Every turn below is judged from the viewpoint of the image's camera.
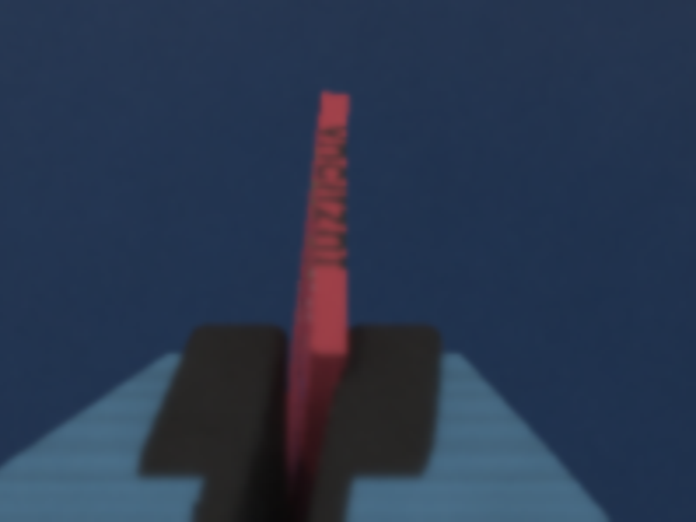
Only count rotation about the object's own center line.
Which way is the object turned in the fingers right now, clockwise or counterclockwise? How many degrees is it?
Clockwise, 7°

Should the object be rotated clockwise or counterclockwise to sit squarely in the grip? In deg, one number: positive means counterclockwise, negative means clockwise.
7
